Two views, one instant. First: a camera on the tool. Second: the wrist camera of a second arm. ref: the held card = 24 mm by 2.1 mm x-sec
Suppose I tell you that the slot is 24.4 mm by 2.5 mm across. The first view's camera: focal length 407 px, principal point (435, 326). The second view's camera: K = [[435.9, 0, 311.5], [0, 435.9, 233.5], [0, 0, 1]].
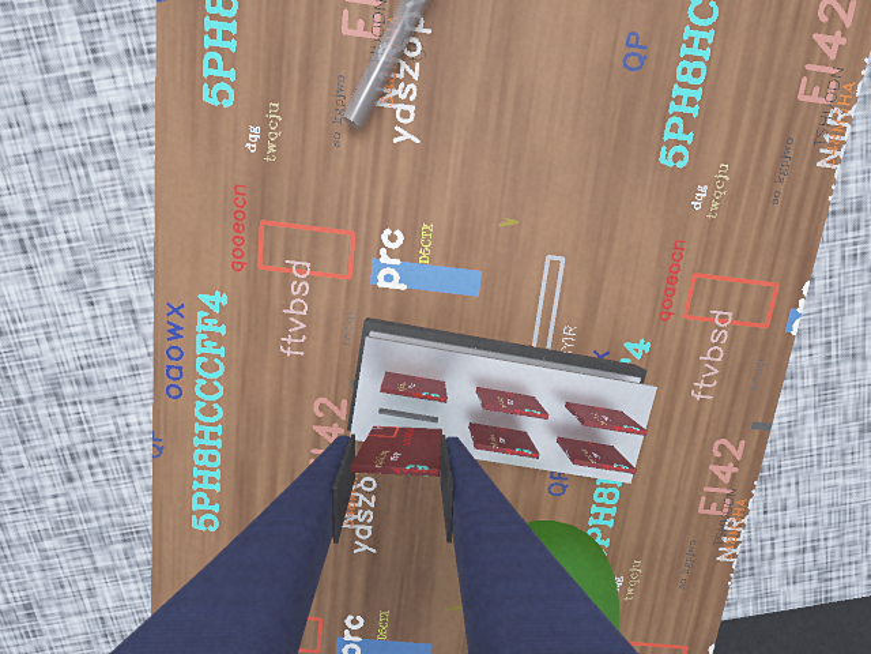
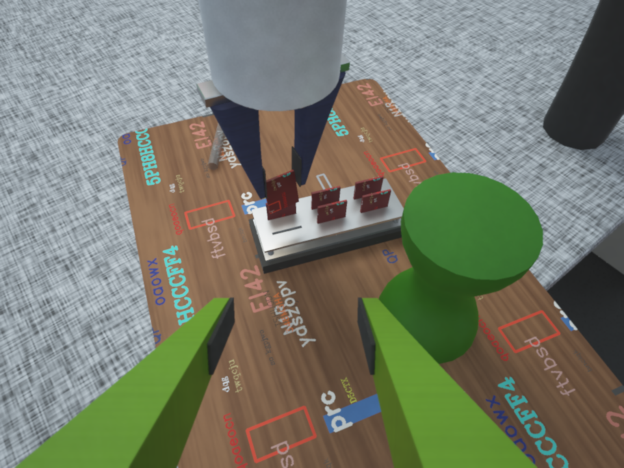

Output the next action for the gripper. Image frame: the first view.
Swing the held card's tail end 4 deg right and 4 deg away from the camera, pivoting on its leading end. Twist it 9 deg clockwise, as seen from its tail end. Shift the held card 4 mm away from the camera. Then guide it straight in.
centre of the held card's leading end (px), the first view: (407, 430)
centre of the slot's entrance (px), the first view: (408, 415)
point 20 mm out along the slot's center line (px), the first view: (406, 436)
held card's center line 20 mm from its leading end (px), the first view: (400, 453)
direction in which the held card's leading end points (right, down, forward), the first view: [0.04, -0.09, 0.99]
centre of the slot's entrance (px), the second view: (287, 230)
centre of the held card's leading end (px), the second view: (284, 207)
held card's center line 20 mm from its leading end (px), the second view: (280, 188)
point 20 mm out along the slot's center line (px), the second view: (286, 214)
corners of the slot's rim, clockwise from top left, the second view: (271, 232), (301, 225), (302, 227), (272, 235)
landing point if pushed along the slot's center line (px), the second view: (285, 226)
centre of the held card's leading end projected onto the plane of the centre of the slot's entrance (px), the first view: (410, 405)
